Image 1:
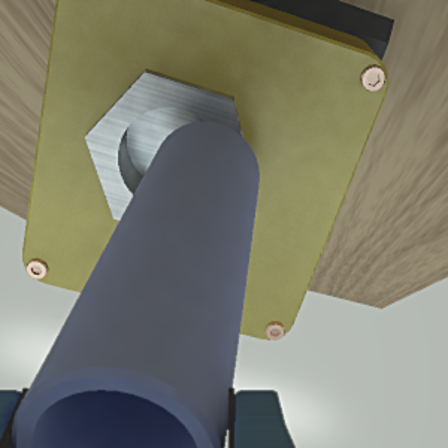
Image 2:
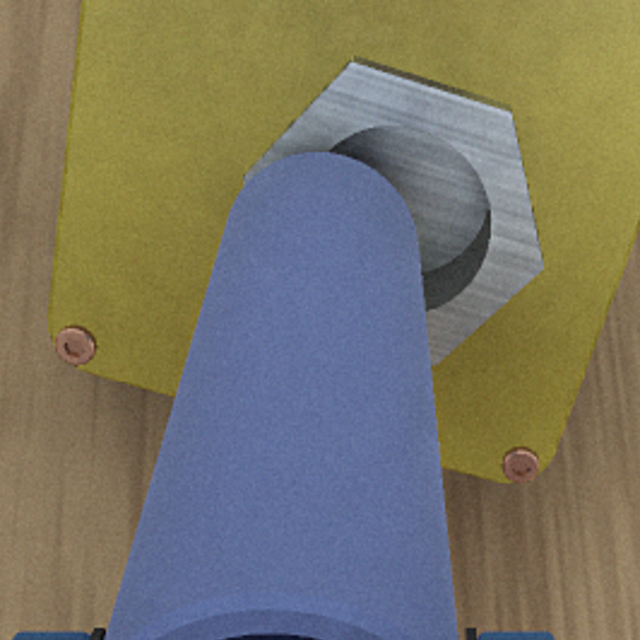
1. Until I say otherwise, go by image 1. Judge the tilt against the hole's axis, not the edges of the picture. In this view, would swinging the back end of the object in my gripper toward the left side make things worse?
Yes

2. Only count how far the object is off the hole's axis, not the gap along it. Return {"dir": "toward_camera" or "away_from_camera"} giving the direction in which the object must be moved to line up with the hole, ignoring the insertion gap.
{"dir": "away_from_camera"}

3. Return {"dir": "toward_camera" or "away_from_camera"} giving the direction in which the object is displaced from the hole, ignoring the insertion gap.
{"dir": "toward_camera"}

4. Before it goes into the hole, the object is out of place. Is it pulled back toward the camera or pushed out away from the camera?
Pulled back

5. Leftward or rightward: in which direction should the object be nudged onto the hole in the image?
Leftward

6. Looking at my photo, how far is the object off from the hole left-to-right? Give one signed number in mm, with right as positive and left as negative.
+10 mm
